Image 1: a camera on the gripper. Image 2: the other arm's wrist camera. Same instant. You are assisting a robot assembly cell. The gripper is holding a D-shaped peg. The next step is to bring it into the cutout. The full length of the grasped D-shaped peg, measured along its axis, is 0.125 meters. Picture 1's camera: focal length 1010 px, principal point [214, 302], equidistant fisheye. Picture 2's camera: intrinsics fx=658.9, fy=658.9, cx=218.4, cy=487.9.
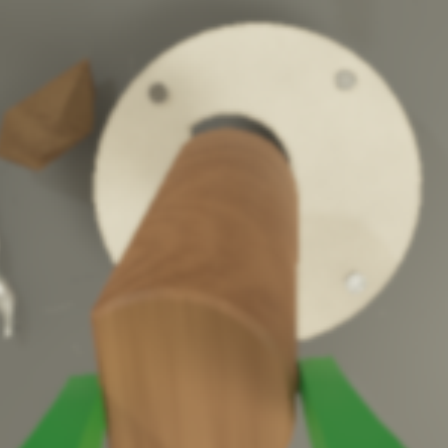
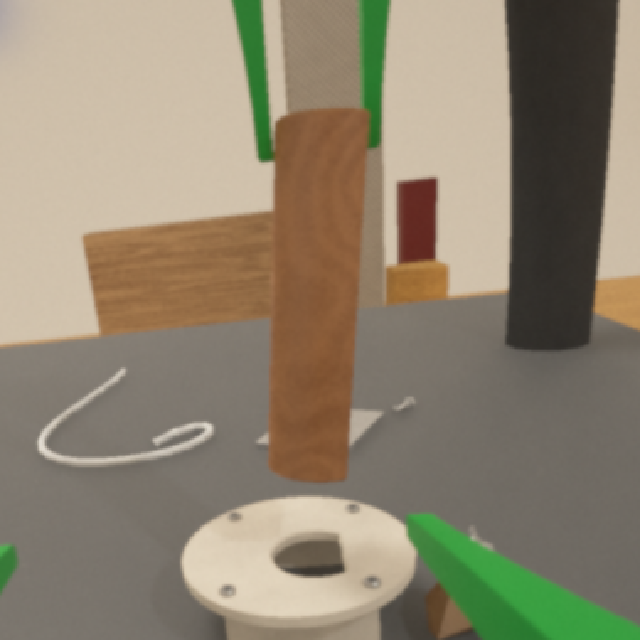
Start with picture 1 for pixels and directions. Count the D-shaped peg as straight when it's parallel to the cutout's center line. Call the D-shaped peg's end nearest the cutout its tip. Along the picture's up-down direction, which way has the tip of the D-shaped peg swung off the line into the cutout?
Upward
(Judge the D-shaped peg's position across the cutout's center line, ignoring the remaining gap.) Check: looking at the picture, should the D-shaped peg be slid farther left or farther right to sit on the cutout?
Farther right
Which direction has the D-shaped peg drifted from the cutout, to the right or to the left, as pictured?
It has drifted to the left.
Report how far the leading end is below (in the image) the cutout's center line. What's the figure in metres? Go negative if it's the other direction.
0.0005
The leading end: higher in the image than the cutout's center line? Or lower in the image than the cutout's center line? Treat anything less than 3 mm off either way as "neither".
neither
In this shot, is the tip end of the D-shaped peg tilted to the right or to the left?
It's tilted to the right.
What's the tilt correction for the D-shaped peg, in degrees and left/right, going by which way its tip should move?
5° left
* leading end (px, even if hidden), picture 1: [227, 198]
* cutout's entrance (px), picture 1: [229, 175]
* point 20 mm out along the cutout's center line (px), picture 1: [231, 185]
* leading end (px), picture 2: [315, 468]
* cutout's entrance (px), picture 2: [316, 551]
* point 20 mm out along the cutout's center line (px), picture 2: [313, 510]
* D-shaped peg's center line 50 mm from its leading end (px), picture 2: [320, 342]
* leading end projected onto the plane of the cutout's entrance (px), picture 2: [320, 551]
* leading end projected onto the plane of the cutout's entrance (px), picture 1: [224, 177]
